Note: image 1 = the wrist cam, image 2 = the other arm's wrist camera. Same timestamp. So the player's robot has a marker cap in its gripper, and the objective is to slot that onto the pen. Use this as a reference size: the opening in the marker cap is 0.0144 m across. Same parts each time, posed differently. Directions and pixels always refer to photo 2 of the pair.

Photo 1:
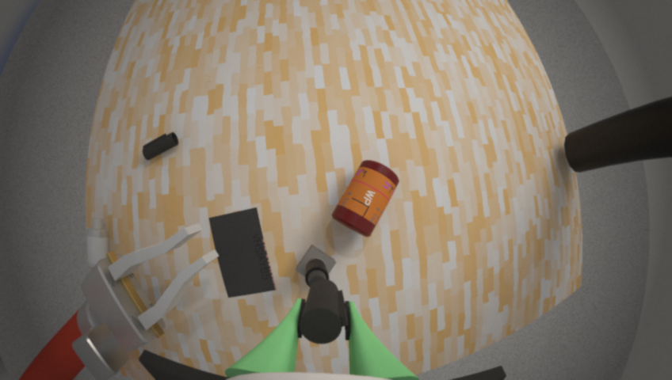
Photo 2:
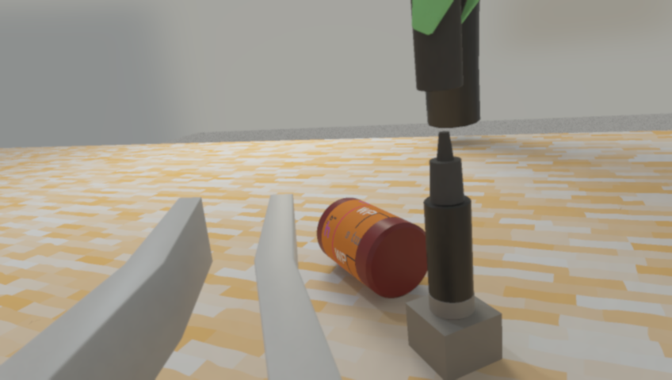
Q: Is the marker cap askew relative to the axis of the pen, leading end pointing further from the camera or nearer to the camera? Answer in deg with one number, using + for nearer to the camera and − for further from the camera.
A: -5

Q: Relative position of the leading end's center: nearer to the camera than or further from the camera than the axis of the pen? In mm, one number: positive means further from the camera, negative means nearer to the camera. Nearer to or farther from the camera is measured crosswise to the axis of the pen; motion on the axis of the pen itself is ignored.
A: 3.2

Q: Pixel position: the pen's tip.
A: (444, 131)

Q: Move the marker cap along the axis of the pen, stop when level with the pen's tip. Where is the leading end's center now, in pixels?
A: (441, 130)

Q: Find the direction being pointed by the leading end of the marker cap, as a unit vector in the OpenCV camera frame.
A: [0.13, 0.93, 0.35]

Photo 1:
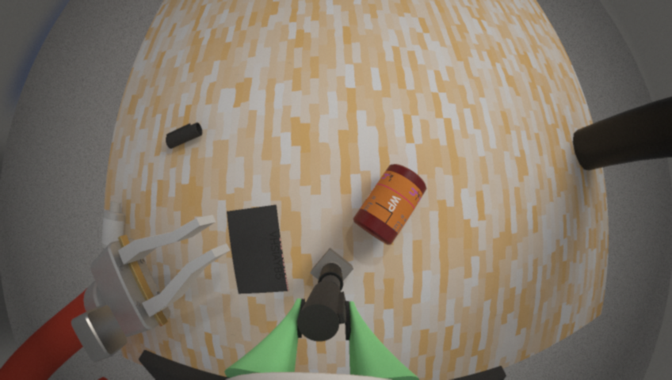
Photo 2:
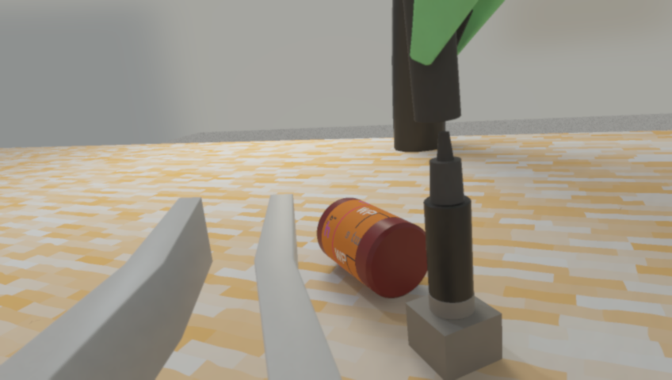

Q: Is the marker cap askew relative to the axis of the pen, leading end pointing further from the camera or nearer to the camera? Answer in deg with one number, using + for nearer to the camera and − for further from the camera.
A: -2

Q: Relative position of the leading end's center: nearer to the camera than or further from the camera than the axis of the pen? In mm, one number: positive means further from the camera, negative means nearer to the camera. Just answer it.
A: -1.2

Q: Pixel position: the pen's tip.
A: (444, 131)

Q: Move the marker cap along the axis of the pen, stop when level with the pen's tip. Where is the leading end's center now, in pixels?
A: (438, 132)

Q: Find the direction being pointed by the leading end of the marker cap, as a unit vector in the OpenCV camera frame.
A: [0.15, 0.95, 0.29]

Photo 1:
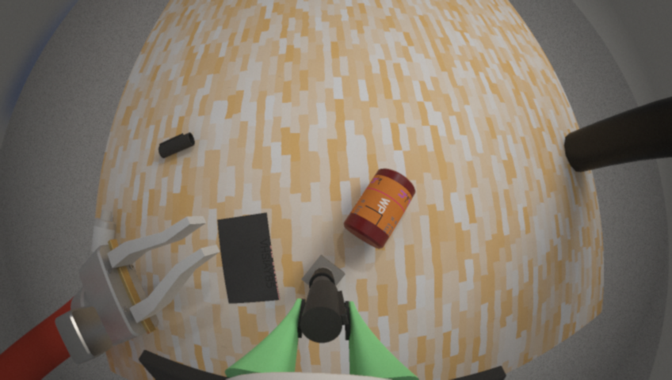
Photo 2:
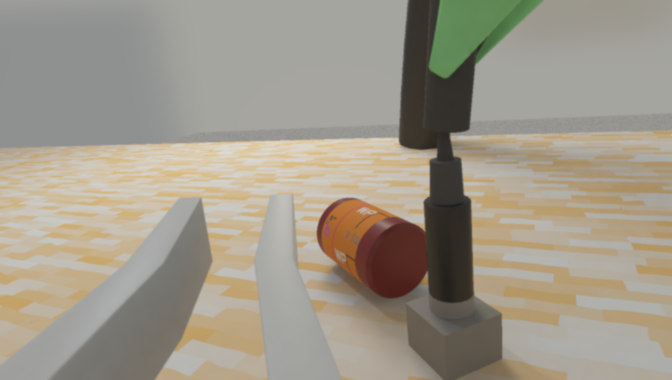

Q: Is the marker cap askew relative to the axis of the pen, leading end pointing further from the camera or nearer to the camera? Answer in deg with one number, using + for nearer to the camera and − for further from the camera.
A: -2

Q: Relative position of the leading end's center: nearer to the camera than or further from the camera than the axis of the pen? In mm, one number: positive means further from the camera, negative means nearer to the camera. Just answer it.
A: 1.3

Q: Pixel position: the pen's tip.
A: (444, 131)

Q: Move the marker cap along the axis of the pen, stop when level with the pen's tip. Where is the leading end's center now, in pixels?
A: (446, 131)

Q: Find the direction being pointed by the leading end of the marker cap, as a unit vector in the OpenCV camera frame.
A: [0.01, 0.94, 0.33]

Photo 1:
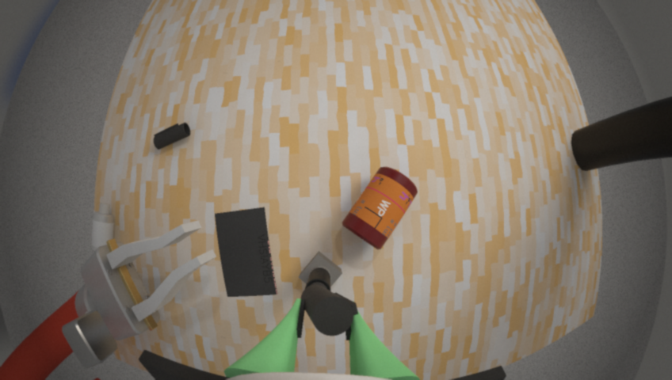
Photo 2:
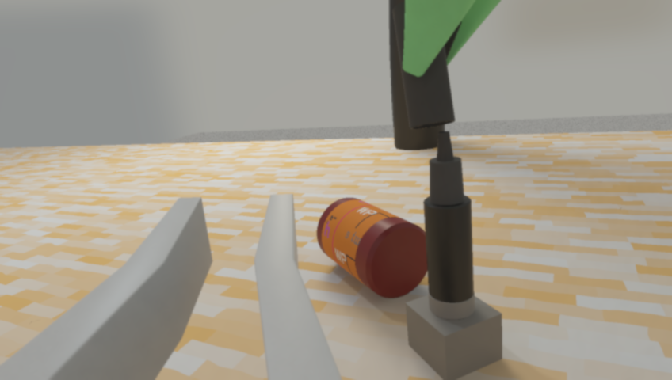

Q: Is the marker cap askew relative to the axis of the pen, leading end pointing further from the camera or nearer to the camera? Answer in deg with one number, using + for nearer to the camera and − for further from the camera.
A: 14

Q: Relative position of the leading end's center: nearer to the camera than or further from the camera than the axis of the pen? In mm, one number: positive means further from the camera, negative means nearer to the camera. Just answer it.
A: 1.1

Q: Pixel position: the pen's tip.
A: (444, 131)

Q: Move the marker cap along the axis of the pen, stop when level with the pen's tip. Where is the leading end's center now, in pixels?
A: (432, 132)

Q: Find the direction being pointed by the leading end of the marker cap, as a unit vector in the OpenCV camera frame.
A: [0.15, 0.99, 0.01]
